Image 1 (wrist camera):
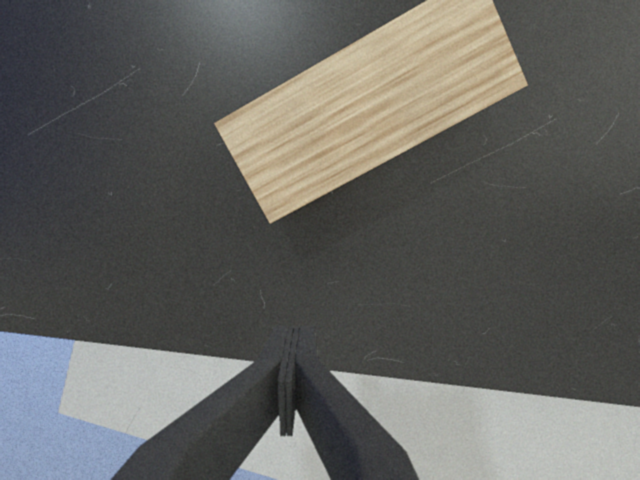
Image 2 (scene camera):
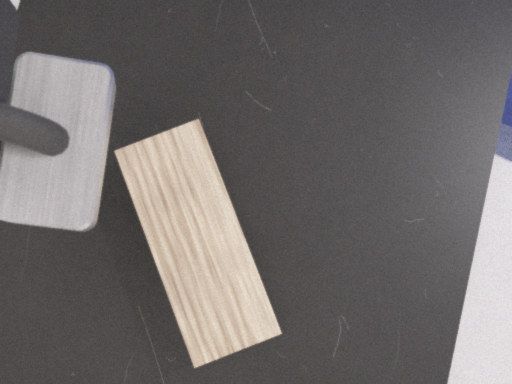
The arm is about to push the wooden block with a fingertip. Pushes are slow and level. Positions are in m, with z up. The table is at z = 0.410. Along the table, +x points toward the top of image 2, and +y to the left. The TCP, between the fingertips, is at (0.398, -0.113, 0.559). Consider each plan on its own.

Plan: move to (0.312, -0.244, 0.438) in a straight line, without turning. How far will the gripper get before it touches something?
About 0.157 m

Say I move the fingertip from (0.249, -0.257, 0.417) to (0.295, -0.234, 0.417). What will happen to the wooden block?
It slides along with almost no turn.

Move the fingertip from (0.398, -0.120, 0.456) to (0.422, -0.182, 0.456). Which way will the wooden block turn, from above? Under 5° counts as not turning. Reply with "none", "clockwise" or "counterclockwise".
clockwise

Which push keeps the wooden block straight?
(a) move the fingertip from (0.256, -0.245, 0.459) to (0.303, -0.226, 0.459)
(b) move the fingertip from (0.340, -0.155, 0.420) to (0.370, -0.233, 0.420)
(a)

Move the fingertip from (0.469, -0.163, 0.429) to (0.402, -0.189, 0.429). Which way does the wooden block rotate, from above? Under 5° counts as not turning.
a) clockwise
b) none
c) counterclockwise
b
